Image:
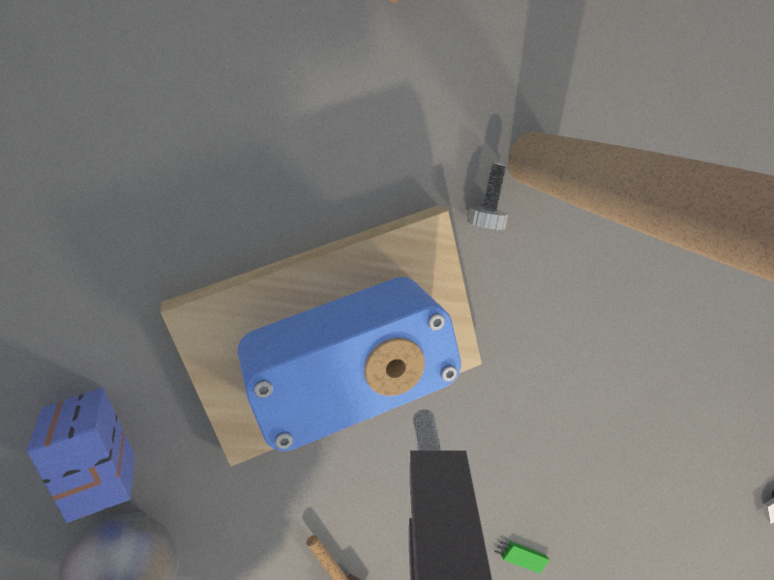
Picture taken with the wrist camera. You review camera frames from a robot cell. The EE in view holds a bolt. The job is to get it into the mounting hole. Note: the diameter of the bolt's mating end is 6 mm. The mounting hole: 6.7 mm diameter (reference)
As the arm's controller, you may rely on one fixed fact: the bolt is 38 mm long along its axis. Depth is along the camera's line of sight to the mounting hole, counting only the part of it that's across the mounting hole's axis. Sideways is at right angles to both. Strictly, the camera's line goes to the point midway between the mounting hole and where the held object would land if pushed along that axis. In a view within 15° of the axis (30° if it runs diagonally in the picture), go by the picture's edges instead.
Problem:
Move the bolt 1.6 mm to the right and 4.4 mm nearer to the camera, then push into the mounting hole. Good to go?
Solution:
Not yet. That move goes the wrong way. Swing the bolt's tail end 13 deg to the right and 8 deg further from the camera, pivoting on its leading end. Move the bolt 1.6 mm to the right and 4.4 mm further from the camera. Then push it straight in.
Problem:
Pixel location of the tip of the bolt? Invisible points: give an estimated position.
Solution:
(423, 418)
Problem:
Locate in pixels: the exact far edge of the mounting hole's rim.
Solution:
(400, 375)
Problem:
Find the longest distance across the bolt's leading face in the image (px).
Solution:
22
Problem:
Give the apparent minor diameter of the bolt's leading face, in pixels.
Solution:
19
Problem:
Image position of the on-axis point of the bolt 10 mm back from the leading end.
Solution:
(427, 439)
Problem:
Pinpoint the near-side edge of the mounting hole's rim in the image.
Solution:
(390, 361)
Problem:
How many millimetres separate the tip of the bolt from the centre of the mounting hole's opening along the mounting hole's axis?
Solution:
34.1 mm
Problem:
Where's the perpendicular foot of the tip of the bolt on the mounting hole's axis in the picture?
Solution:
(436, 425)
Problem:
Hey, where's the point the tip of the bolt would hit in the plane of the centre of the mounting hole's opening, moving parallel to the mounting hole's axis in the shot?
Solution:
(384, 362)
